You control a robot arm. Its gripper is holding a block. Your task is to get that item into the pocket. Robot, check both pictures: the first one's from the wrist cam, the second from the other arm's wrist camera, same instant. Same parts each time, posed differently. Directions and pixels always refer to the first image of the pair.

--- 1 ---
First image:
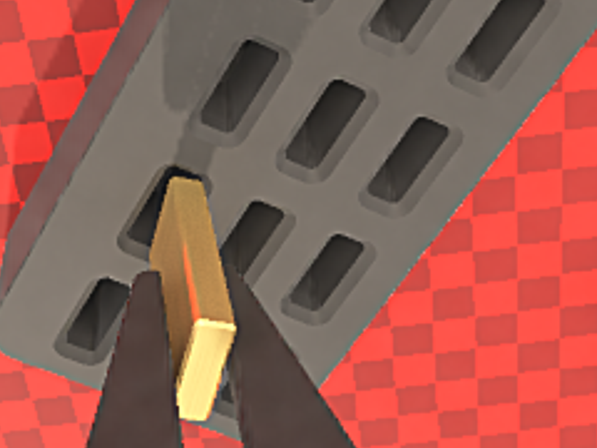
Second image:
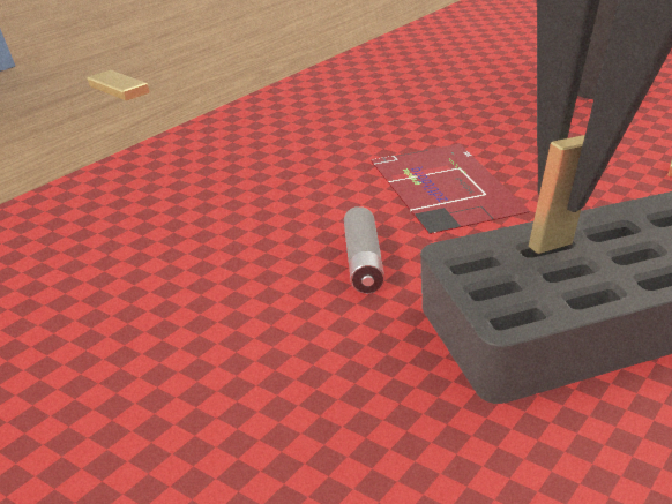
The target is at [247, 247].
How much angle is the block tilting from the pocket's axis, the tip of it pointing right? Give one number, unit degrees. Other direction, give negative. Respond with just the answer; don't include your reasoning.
-5
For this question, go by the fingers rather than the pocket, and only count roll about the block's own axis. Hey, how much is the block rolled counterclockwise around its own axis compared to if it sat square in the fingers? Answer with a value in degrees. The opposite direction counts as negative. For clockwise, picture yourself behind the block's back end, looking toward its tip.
-16
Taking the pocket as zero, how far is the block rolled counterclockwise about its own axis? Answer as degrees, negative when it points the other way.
13
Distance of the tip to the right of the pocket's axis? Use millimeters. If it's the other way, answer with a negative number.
-13.2
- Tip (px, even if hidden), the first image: [175, 219]
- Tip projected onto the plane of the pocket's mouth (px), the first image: [175, 215]
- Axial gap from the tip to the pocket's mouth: 1.1 mm

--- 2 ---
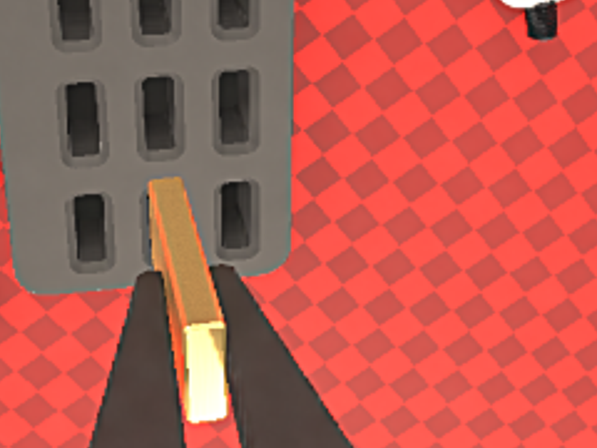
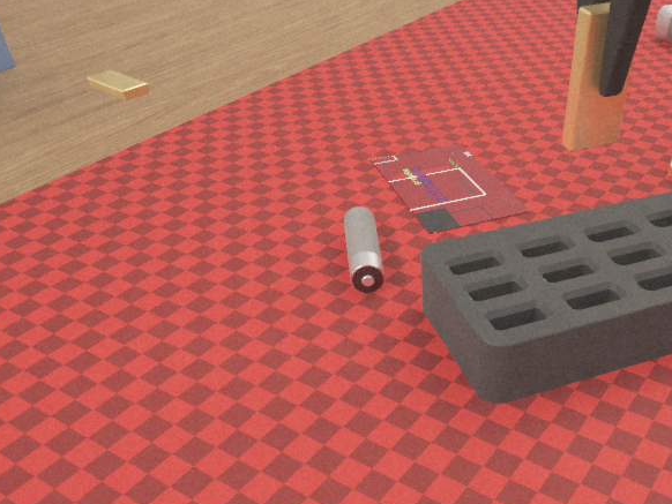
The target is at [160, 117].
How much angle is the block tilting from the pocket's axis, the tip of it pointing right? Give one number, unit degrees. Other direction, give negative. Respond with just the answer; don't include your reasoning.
-2
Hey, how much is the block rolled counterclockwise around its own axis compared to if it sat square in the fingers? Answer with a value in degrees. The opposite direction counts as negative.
0
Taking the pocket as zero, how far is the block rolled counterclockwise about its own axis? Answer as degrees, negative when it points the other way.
1
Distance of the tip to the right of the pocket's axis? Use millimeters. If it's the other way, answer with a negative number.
-2.9
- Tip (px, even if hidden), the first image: [166, 218]
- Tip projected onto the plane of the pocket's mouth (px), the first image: [144, 105]
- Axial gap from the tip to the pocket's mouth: 45.8 mm
